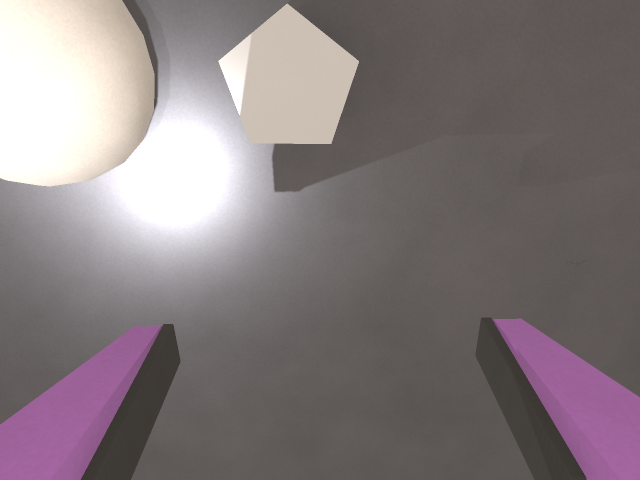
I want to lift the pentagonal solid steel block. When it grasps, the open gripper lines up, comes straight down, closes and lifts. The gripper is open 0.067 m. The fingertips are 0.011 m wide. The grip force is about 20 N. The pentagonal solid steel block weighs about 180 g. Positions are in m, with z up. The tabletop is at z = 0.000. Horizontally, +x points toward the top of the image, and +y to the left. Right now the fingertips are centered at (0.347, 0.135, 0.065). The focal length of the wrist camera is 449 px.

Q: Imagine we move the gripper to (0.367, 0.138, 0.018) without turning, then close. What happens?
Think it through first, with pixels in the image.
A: Open fingertips: (202, 190) and (427, 185)
Their height above the table: 0.018 m
Way in: clear.
Between the pads: nothing. They close 0.010 m to the side of it.
Answer: The fingers miss it, and close on air.
